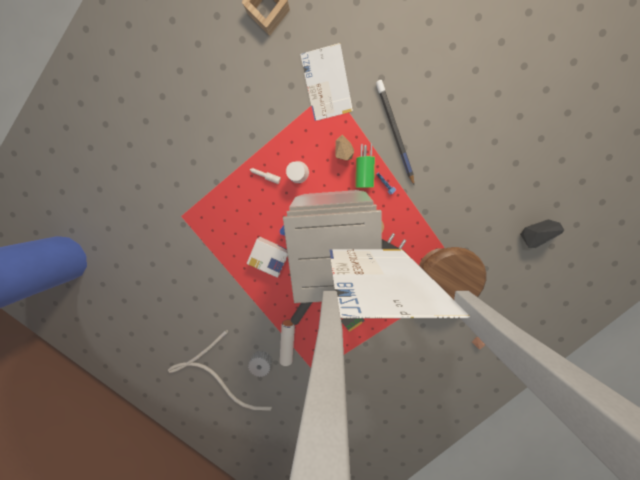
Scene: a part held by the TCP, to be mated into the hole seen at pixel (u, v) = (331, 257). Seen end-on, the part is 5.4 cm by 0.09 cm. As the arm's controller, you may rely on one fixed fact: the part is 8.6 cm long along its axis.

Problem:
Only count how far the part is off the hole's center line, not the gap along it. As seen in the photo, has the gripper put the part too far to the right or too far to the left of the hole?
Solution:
It has put it too far to the right.
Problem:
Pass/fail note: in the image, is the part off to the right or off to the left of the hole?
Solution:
Off to the right
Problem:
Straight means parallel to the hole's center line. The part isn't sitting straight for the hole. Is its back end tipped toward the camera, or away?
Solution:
Toward
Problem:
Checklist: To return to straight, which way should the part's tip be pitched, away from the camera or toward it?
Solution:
The tip should be pitched 3.8° toward the camera.
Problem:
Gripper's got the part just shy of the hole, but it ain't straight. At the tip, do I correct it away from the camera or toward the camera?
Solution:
Toward
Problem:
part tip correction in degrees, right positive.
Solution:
2.8
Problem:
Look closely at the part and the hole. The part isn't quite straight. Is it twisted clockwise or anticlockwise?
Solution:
clockwise
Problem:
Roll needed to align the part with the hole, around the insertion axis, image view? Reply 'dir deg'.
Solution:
ccw 4.6
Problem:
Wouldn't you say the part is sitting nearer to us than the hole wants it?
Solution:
Yes
